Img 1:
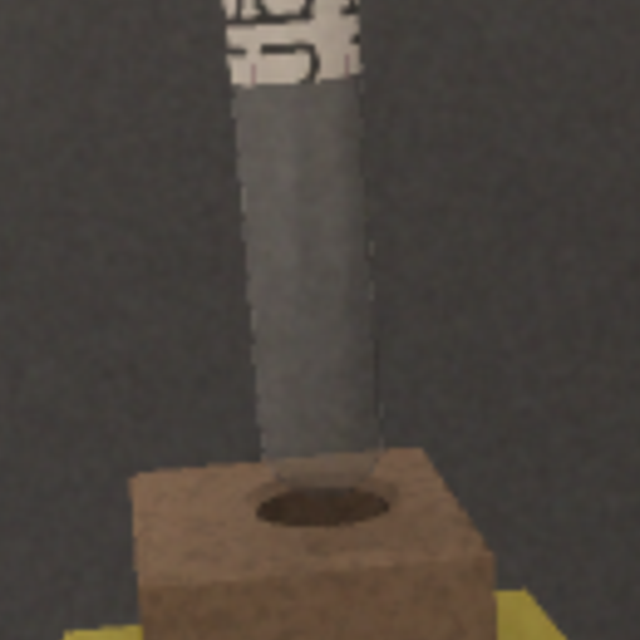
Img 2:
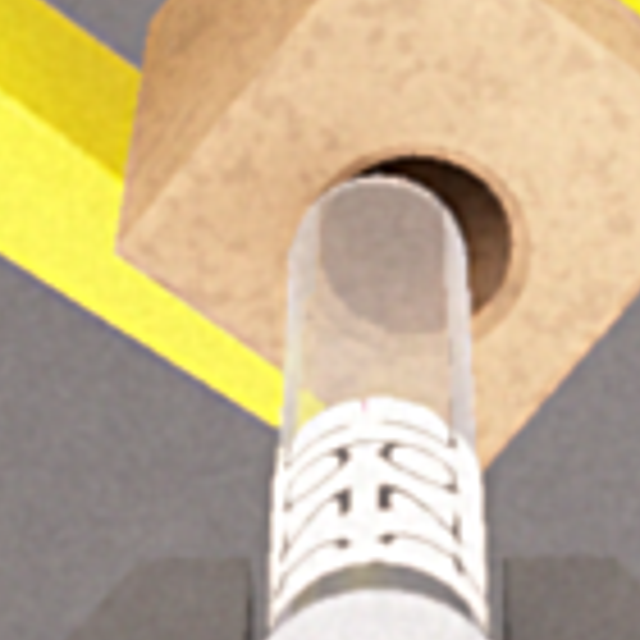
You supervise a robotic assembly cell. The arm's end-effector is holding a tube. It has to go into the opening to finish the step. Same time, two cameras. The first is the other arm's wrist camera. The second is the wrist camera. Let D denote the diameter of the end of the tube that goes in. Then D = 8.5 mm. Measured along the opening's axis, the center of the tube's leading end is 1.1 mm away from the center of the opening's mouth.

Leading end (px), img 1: [325, 494]
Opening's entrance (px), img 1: [321, 498]
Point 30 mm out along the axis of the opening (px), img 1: [293, 84]
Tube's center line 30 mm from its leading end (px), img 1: [295, 69]
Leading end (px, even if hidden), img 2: [377, 232]
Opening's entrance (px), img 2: [416, 252]
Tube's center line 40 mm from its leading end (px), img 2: [377, 605]
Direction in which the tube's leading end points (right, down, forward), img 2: [-0.03, -0.45, 0.89]
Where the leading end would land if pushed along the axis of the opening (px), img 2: [377, 223]
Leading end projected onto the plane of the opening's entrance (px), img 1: [326, 509]

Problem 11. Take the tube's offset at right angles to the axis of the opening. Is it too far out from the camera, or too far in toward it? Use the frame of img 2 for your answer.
Too far in toward the camera, 2 mm.

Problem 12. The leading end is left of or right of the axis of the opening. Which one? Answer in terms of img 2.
Left

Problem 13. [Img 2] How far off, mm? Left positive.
2 mm
